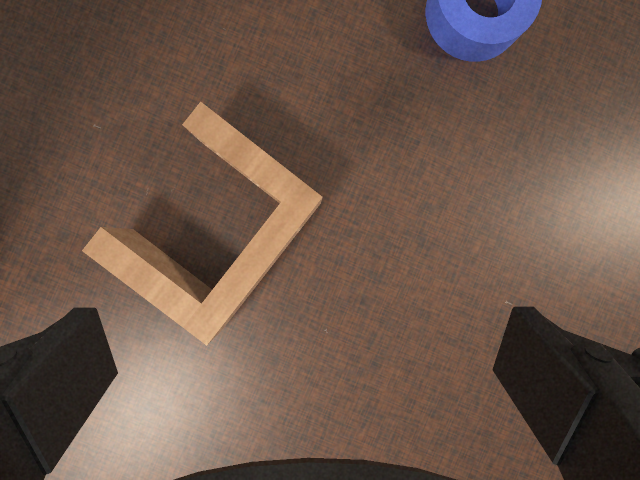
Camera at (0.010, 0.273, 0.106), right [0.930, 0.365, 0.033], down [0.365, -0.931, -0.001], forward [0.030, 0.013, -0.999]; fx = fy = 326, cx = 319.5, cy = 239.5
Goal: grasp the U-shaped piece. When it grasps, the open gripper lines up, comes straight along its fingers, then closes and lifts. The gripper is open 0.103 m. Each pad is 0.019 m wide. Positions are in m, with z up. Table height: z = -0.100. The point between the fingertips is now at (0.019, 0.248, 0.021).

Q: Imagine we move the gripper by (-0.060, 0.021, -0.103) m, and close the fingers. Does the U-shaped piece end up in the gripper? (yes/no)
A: no

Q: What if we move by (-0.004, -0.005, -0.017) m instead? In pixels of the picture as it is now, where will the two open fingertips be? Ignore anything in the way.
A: (124, 333) and (451, 331)
